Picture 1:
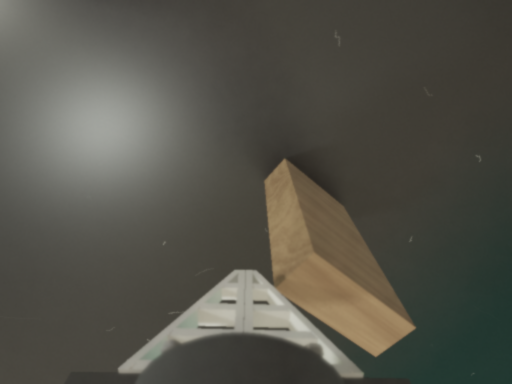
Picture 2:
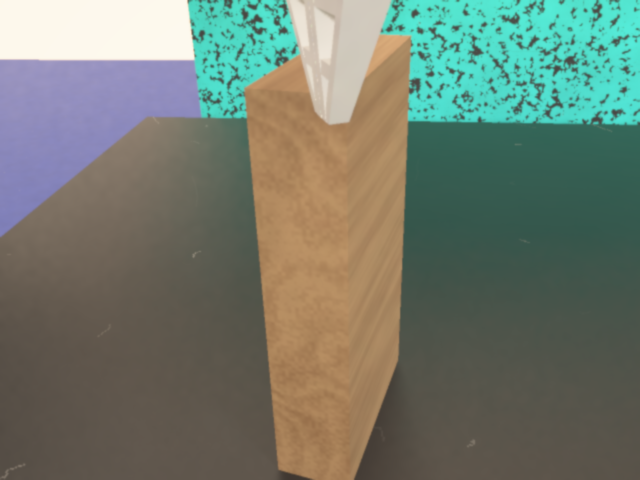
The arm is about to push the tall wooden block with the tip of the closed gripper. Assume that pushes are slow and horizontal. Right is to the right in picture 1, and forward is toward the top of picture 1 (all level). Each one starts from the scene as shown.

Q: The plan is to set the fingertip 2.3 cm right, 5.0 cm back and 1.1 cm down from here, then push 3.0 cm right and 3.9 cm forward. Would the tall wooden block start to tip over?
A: Yes

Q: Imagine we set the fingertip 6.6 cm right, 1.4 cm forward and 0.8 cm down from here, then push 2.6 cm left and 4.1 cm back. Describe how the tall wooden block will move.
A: It starts to tip over.
